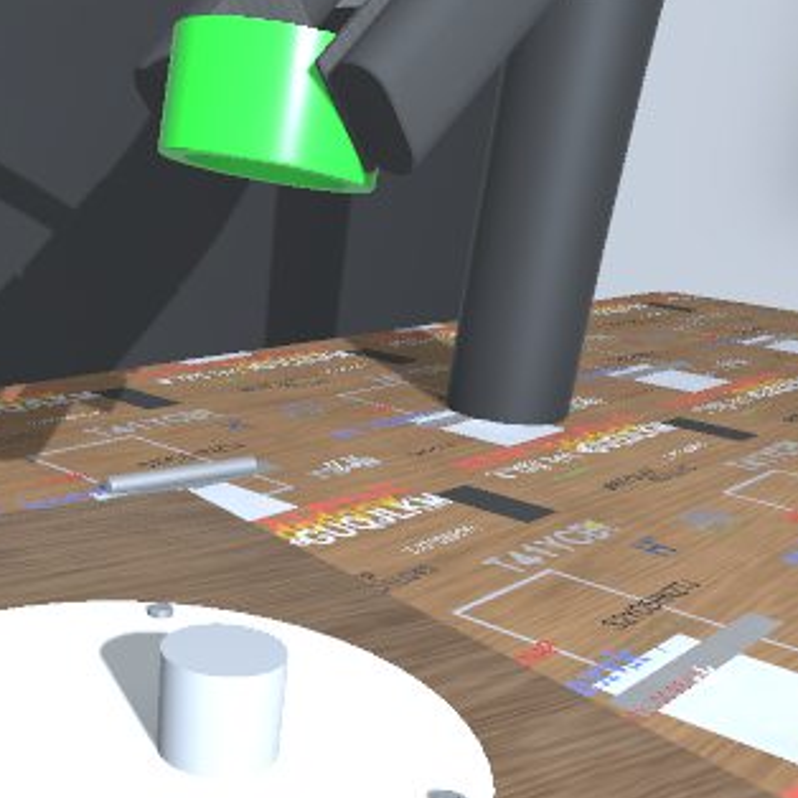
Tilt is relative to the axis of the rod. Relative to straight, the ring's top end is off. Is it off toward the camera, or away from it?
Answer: away
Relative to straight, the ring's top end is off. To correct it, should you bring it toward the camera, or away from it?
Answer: toward
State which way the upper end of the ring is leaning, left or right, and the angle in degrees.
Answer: Right, 6 degrees
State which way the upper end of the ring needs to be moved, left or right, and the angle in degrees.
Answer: Left, 6 degrees
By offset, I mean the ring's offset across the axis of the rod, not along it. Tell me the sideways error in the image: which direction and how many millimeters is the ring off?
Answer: Right, 1.1 mm
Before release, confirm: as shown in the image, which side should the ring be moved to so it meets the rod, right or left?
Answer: Left
